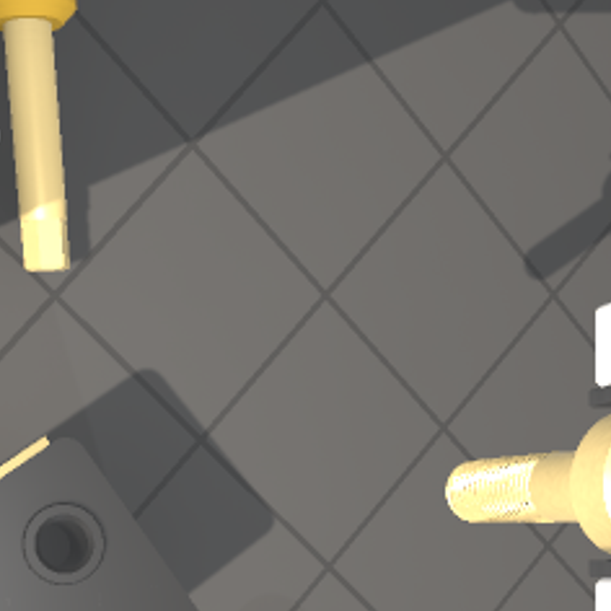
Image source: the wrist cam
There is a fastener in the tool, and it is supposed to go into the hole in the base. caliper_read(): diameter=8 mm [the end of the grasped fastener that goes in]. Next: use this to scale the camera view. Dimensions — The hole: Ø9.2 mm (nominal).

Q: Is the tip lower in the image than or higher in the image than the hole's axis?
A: Higher

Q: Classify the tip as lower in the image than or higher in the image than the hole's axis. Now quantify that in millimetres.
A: Higher, 5 mm

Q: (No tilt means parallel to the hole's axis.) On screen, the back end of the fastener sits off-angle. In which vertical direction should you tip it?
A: Up

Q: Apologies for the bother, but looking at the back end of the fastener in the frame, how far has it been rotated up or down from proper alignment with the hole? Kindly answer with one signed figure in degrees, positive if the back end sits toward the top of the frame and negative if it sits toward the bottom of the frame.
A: -3°

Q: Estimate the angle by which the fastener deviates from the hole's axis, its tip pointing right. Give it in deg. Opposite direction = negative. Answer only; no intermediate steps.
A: 0

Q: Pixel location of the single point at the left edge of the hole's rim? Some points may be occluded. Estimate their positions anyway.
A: (39, 543)

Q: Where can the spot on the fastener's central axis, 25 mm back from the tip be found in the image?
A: (580, 486)

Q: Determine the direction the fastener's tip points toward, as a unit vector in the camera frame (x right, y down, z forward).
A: [-0.28, -0.05, 0.96]

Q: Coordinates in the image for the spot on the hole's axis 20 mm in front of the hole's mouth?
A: (80, 541)

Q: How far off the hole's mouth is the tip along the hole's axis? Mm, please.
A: Unclear when looking along the axis: about 65 to 88 mm. A side view would settle it.

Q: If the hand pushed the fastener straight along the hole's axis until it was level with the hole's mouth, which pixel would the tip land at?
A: (271, 519)
